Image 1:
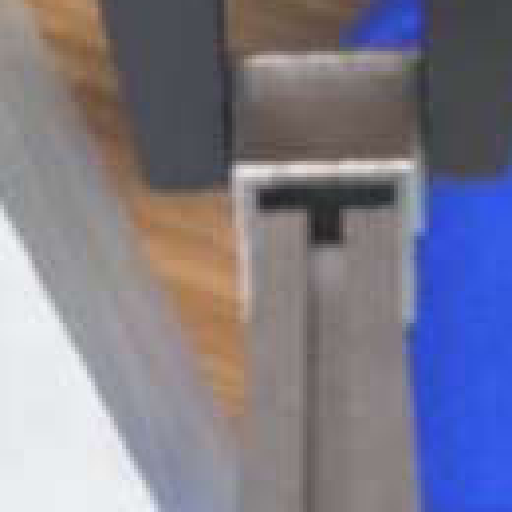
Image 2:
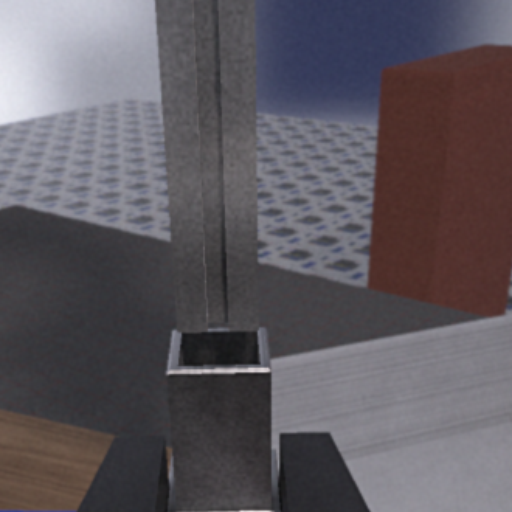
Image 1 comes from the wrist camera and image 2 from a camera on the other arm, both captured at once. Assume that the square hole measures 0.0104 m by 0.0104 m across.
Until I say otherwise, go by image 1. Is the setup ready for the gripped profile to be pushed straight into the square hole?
Yes. It's lined up and straight, so guide it straight in.
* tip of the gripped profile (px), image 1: (327, 274)
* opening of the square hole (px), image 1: (327, 249)
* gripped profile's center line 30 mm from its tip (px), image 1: (329, 475)
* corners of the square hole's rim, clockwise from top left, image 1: (254, 186), (395, 181), (397, 309), (261, 314)
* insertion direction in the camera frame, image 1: [0.01, -0.50, 0.86]
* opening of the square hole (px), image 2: (219, 347)
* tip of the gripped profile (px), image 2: (218, 315)
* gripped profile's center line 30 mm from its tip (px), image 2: (208, 61)
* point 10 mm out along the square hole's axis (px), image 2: (216, 274)
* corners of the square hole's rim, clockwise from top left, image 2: (181, 332), (257, 330), (260, 364), (177, 366)
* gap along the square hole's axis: 5 mm
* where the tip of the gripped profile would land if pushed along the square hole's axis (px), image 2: (219, 347)
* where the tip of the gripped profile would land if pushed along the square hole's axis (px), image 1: (327, 249)
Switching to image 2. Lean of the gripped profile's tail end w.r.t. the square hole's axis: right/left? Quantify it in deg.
left, 0.3°
